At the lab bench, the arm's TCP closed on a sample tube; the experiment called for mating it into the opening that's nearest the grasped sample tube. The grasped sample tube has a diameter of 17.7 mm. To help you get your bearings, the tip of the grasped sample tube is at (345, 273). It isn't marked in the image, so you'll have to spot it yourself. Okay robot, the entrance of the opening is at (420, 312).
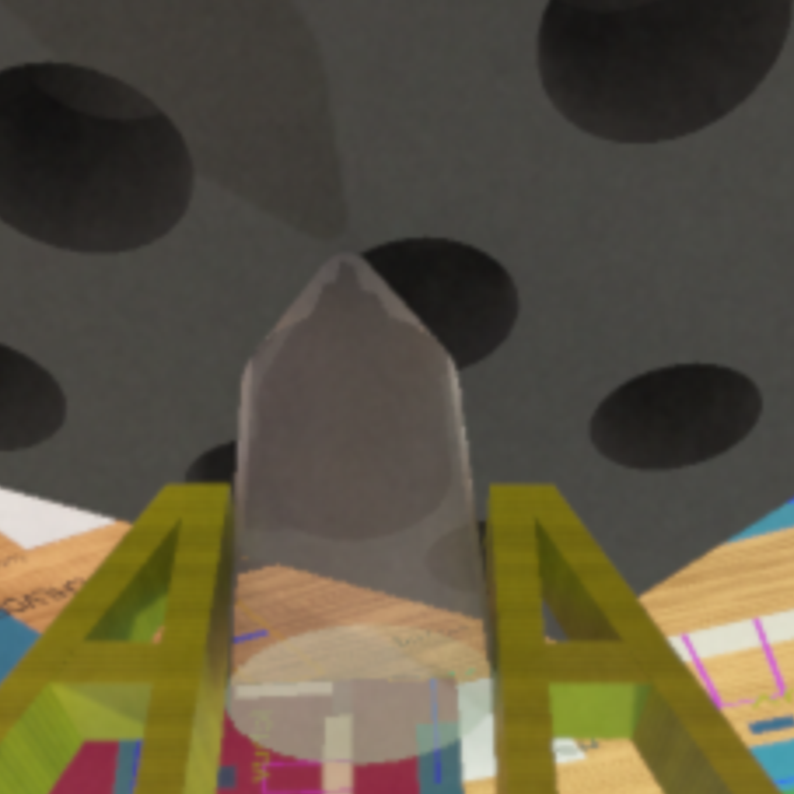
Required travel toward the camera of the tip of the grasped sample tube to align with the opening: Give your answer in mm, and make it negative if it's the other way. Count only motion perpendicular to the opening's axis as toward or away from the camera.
-9.0
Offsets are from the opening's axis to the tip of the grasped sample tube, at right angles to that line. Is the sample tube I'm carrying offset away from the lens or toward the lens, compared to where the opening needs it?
It's offset toward the lens.
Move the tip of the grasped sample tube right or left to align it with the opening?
Right
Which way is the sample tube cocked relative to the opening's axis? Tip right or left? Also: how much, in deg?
1° left
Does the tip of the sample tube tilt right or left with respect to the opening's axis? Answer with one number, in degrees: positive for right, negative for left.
-1
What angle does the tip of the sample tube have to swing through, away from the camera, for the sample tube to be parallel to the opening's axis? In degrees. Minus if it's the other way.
-6
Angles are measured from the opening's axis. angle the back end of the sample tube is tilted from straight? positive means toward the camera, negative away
+6°
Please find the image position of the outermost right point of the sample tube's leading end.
(369, 272)
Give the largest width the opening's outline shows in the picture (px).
197
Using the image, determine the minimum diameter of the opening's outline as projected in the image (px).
140
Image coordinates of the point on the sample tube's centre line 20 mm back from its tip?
(352, 430)
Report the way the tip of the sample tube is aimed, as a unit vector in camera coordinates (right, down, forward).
[-0.07, -0.76, 0.64]
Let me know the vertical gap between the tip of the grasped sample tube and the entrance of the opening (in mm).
3.5
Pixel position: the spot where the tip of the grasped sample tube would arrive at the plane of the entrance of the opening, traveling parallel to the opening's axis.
(345, 246)
